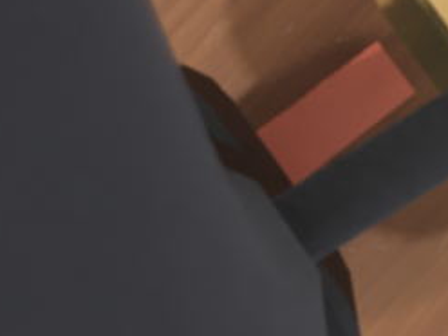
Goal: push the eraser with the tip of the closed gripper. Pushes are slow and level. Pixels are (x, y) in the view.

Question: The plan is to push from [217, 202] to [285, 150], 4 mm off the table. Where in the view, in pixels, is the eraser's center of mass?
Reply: [333, 113]

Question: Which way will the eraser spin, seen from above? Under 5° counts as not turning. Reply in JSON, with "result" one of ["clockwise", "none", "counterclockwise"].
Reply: {"result": "none"}
